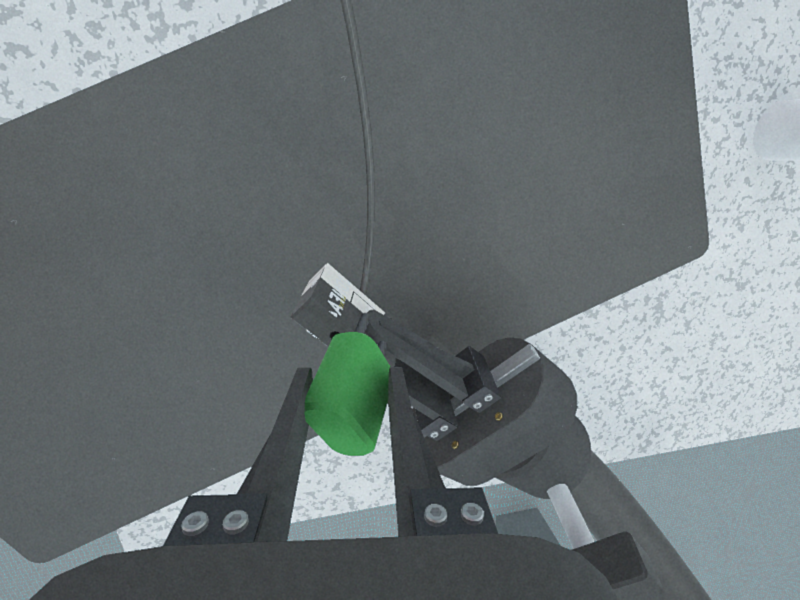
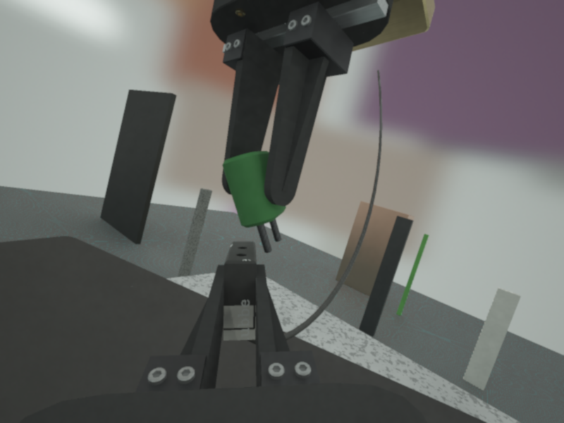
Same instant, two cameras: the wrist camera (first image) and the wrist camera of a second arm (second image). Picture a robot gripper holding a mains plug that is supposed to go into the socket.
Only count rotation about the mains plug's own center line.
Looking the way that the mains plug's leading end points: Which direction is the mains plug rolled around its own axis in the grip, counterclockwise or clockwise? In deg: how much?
Counterclockwise, 27 degrees
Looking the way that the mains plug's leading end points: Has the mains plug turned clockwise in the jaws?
No
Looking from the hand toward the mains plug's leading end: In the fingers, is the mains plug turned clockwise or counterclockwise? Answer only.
Counterclockwise
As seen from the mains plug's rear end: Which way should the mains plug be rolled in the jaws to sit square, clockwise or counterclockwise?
Clockwise
